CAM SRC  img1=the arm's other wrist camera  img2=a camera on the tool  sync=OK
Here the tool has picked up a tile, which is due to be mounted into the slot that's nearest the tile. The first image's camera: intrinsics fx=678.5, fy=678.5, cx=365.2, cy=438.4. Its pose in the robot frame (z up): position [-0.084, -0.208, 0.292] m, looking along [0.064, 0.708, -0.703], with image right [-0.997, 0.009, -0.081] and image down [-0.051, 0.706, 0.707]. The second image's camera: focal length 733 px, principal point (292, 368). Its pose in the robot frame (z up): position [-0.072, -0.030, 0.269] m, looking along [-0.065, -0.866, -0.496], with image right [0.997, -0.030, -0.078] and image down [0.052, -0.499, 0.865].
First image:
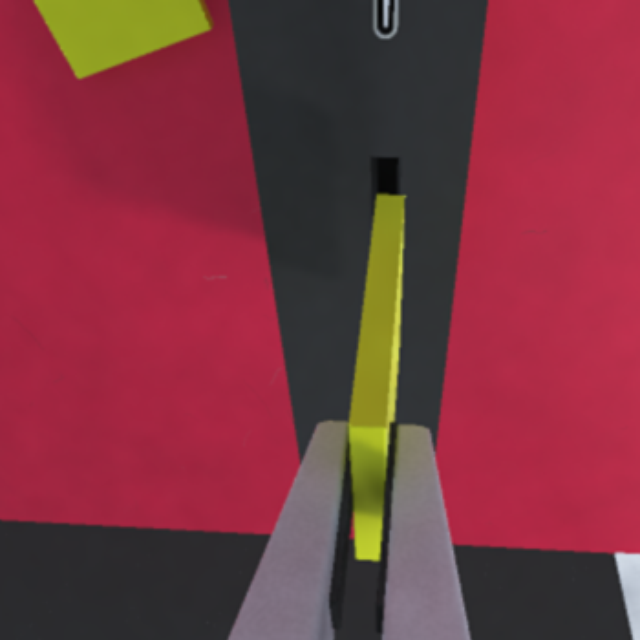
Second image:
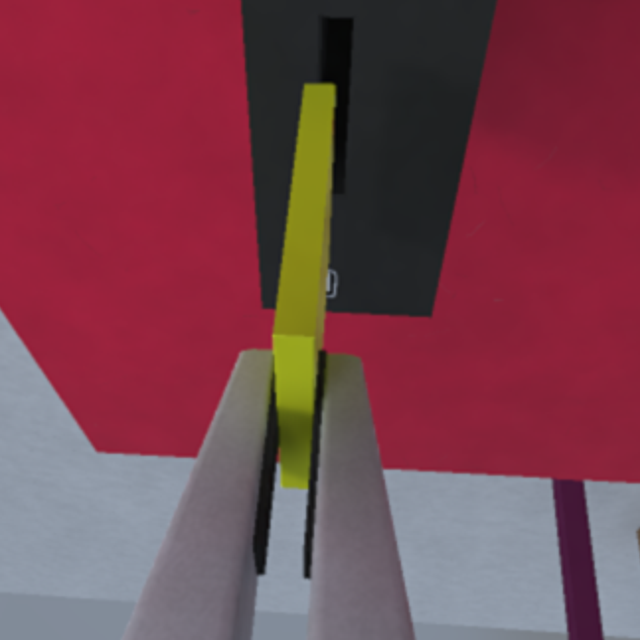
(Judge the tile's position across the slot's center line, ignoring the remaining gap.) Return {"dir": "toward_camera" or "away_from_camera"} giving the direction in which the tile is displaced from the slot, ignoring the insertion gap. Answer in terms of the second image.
{"dir": "away_from_camera"}

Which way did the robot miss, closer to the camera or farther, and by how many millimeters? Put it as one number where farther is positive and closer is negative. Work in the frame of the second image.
+3 mm

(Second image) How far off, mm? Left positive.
2 mm
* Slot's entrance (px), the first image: (383, 240)
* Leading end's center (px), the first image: (389, 278)
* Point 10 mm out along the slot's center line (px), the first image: (380, 269)
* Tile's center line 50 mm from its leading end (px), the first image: (371, 477)
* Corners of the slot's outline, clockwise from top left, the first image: (370, 158), (398, 159), (394, 307), (371, 306)
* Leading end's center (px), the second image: (318, 178)
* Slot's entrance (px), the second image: (334, 117)
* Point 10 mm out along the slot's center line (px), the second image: (331, 148)
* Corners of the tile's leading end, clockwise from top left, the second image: (304, 83), (335, 84), (329, 254), (304, 253)
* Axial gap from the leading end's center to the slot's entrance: 16 mm
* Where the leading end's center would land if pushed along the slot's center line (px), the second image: (322, 127)
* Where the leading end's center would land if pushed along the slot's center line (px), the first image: (393, 231)
